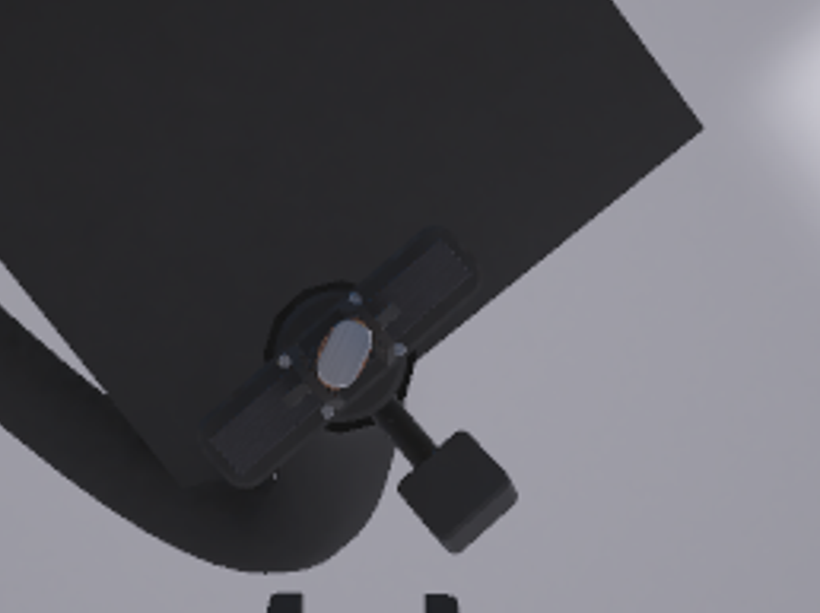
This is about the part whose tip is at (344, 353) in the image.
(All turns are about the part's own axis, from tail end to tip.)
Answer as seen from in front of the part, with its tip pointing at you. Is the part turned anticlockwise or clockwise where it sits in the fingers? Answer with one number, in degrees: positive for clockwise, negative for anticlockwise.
-24

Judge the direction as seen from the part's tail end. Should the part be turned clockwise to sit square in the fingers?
no

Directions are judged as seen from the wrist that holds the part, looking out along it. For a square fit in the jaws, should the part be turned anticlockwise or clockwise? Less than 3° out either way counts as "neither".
anticlockwise
